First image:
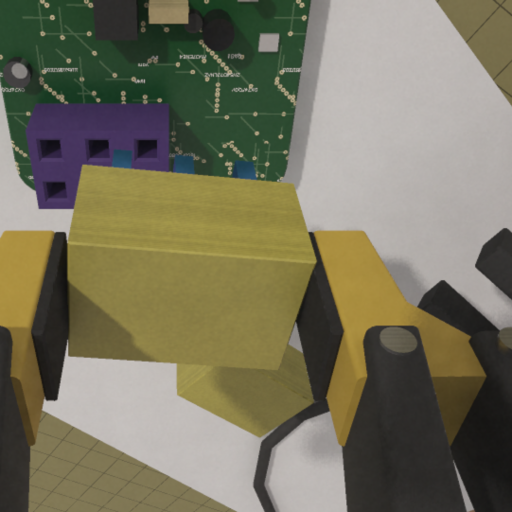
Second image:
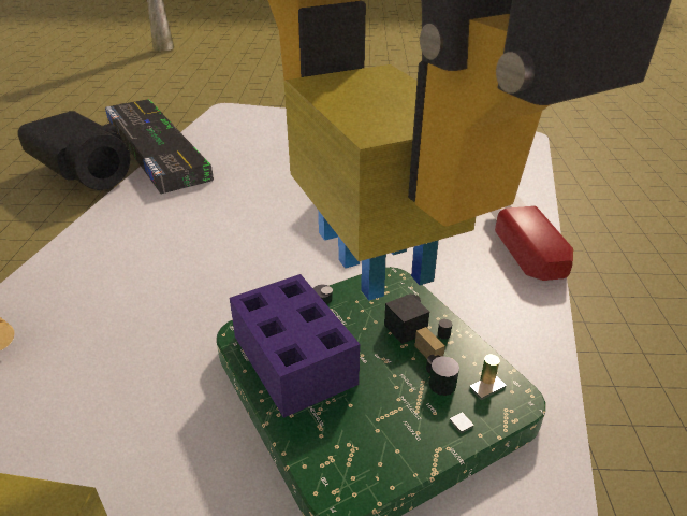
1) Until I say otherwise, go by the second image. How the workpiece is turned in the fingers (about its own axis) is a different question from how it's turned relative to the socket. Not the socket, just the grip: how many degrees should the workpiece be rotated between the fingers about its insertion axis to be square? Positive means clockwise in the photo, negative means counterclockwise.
-6°
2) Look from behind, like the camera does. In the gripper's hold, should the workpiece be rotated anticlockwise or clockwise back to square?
It should be rotated anticlockwise by 6 degrees.
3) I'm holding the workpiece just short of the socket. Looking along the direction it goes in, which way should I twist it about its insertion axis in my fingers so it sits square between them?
Counterclockwise
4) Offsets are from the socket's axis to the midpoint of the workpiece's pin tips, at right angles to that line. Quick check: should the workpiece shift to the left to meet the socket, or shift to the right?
It should shift to the left.
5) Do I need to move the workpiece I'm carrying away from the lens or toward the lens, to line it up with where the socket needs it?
I need to move it away from the lens.
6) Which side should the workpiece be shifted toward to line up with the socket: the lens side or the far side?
the far side
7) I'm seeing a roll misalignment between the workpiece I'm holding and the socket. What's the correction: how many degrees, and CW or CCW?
6° CCW
